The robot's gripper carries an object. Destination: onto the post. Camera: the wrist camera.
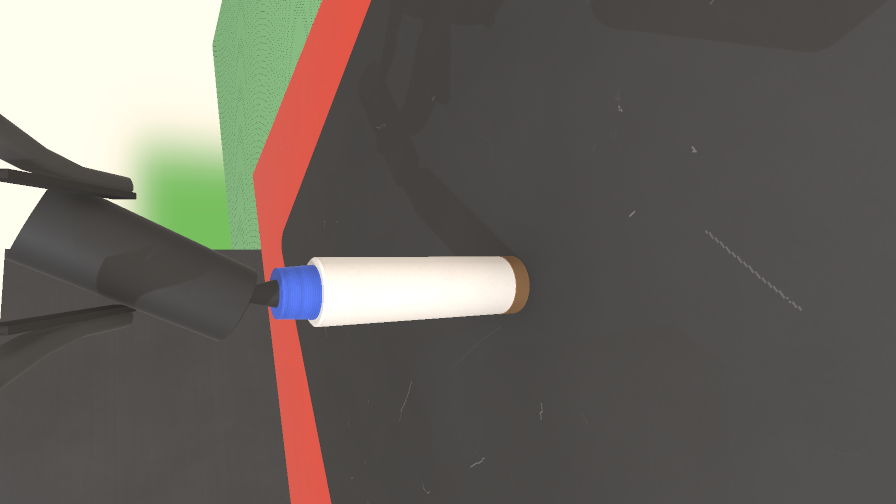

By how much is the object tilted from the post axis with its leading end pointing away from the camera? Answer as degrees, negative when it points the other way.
4

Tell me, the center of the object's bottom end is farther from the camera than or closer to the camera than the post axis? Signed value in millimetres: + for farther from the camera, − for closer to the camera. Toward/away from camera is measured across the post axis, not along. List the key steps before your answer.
Leading end at (237,305), post at (249,294)
Gap along the axis ≈ 4.5 mm
Pushed straight on, it lands at (255,304)
Its miss has a component of 5.7 px closer to the camera
Scale that way ≈ 0.89 px/mm
Offset = 5.7 / 0.89 = 6.4 mm
Answer: -6.4

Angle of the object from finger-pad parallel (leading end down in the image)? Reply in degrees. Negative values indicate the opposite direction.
27

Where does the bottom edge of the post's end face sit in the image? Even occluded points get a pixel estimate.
(249,303)

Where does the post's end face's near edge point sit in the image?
(251,294)

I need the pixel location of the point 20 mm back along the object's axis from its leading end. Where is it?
(158,271)

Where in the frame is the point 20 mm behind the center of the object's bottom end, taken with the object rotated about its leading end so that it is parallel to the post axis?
(147,309)
